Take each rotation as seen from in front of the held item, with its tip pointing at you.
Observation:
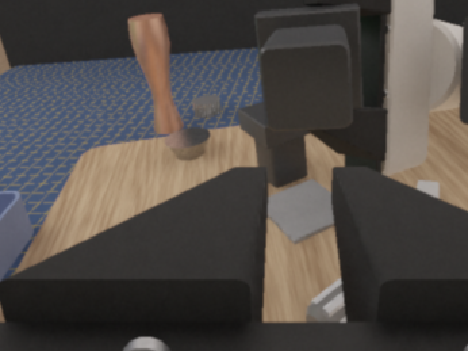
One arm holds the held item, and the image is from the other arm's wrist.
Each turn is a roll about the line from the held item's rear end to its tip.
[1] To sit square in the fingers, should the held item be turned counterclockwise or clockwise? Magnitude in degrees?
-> 5 deg clockwise

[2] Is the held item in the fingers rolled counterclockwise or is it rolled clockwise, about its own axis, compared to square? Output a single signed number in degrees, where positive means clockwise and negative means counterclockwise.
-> -5

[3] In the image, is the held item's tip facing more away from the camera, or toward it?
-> toward
